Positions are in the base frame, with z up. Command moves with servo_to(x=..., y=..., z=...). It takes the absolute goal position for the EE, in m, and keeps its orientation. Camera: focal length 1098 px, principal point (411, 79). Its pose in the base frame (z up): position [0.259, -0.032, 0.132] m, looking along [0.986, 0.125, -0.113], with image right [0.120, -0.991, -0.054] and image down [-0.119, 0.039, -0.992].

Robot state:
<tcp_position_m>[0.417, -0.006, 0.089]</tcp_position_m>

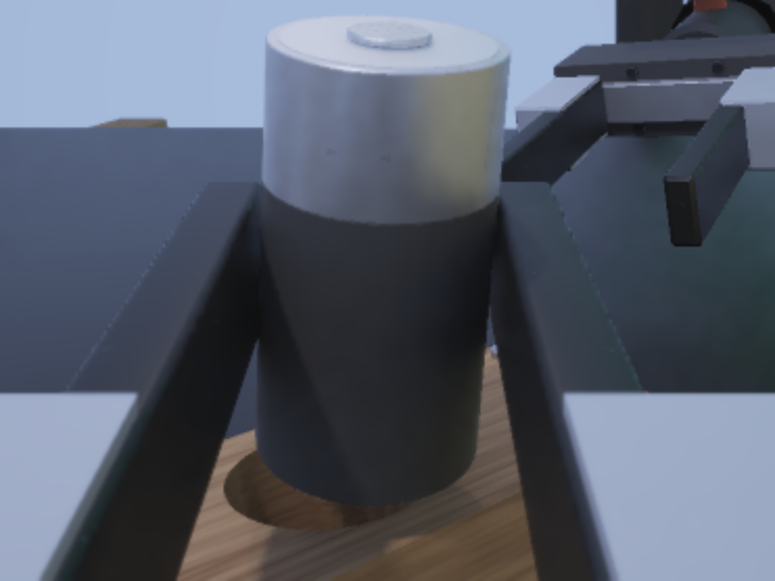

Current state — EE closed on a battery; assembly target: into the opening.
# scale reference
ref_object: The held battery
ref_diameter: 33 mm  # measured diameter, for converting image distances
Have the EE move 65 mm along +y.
servo_to(x=0.417, y=0.059, z=0.089)
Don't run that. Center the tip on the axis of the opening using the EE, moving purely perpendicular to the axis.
servo_to(x=0.424, y=0.001, z=0.089)
